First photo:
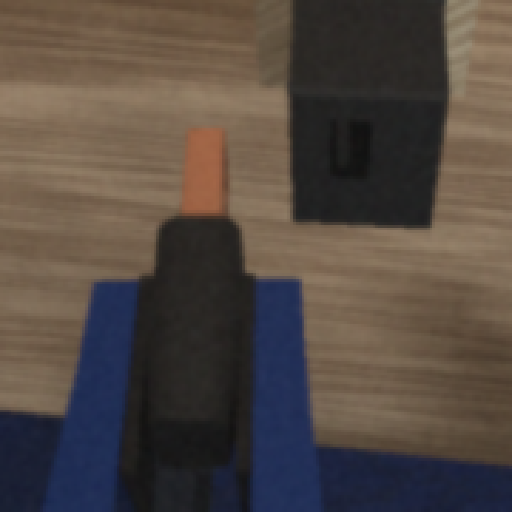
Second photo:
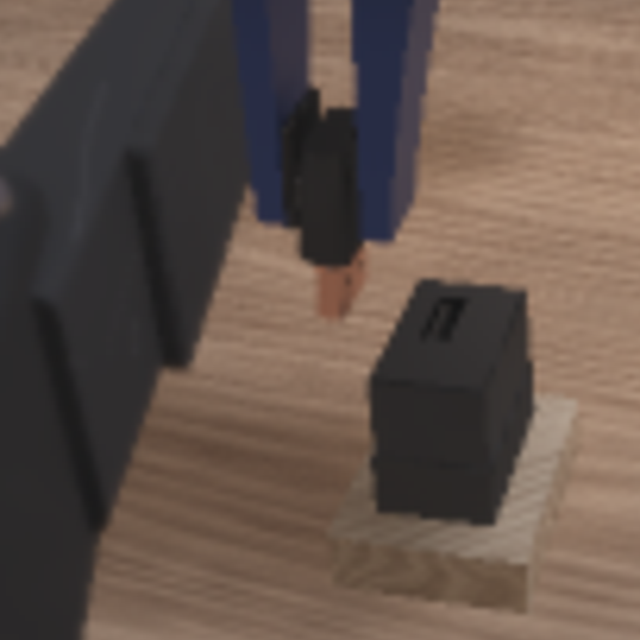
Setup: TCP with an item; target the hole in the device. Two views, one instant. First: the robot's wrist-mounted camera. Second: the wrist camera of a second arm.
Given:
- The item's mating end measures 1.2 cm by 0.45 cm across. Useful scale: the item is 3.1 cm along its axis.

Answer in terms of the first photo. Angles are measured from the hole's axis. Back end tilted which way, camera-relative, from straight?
Away from the camera.
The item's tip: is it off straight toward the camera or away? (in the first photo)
Toward, by 2°.
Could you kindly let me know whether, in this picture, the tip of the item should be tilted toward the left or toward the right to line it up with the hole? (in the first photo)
The tip should be tilted toward the right.
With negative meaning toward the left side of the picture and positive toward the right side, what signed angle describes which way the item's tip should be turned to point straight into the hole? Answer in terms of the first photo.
+4°
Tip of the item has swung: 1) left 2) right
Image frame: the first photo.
1
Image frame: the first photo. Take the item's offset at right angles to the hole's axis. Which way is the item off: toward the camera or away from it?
Away from the camera, 1.0 mm.
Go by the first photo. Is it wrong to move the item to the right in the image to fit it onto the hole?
No
